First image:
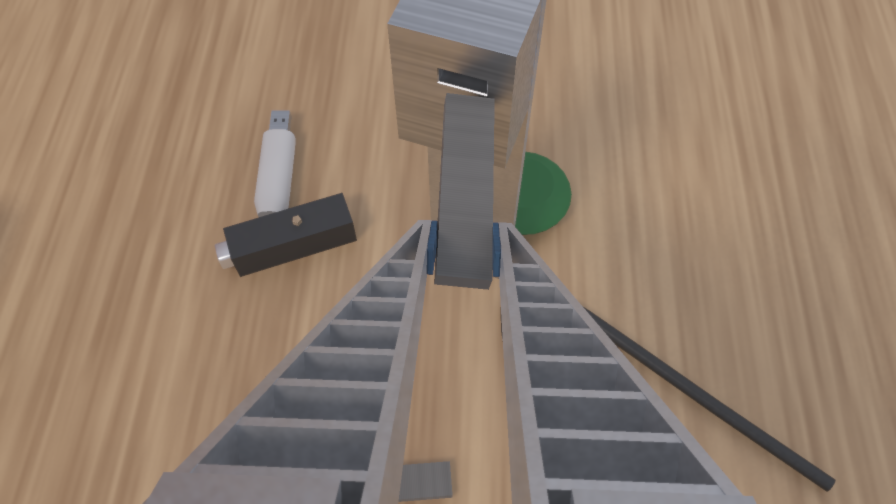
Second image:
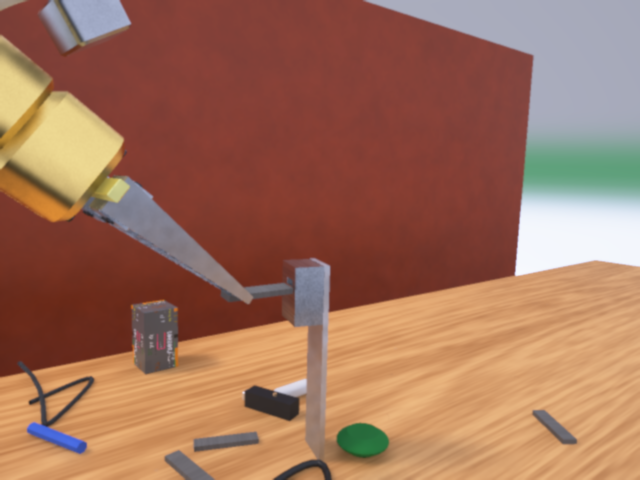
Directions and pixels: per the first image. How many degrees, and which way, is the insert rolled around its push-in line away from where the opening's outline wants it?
8° clockwise.

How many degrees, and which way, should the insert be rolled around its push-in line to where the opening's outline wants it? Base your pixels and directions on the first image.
8° counterclockwise.

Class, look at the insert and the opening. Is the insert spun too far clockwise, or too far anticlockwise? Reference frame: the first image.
clockwise

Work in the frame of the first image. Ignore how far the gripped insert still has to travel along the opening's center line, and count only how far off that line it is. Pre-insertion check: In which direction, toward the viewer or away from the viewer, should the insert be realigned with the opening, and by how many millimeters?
Toward the viewer, 3 mm

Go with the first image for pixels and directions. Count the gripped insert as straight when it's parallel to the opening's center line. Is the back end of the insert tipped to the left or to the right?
right

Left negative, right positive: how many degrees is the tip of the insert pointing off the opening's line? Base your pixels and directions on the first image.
-16°

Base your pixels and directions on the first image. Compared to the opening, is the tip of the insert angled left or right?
Left.

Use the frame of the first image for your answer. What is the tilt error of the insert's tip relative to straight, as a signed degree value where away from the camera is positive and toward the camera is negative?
+6°

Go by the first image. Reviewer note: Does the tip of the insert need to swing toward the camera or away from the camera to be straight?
The tip needs to swing 6° toward the camera.

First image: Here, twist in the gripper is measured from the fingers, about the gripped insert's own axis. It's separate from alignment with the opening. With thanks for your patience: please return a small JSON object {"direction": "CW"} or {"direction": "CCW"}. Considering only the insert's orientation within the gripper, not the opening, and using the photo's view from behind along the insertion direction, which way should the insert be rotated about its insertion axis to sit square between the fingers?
{"direction": "CCW"}

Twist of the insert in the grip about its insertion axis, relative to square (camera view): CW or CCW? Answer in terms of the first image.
CW

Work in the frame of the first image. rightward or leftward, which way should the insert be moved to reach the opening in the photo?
leftward
